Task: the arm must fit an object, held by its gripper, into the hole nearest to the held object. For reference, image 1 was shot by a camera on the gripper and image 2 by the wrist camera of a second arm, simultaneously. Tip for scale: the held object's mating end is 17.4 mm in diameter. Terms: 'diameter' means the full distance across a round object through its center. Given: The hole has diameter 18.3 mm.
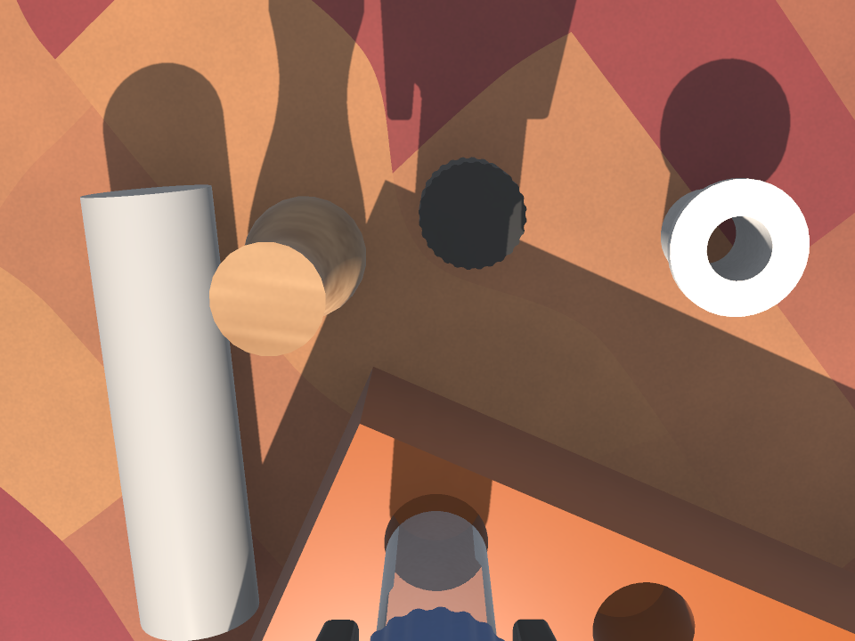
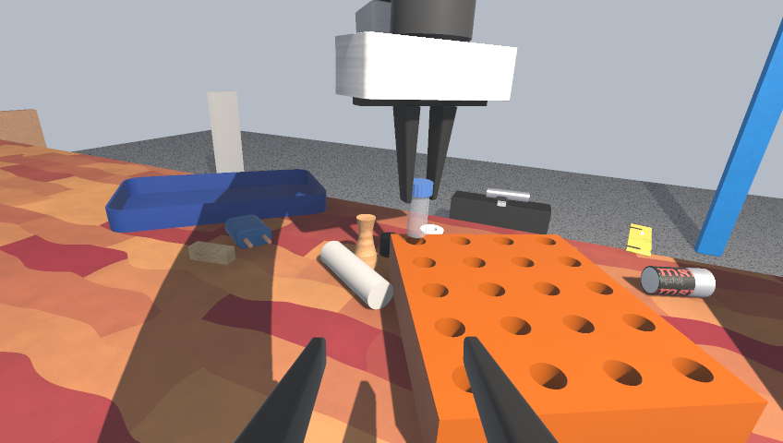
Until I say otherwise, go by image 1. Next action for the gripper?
It's lined up and straight, so push it straight in.
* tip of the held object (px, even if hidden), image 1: (436, 556)
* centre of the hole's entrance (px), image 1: (436, 543)
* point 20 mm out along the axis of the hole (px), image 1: (436, 597)
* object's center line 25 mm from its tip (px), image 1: (436, 631)
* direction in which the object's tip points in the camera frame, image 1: [0.01, -0.20, 0.98]
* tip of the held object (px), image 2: (416, 234)
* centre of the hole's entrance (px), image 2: (415, 240)
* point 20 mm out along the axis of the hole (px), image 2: (417, 219)
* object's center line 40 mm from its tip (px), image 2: (419, 191)
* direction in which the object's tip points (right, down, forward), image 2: [-0.05, 0.93, 0.37]
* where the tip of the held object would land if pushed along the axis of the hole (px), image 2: (415, 240)
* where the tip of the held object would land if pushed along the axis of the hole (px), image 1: (436, 543)
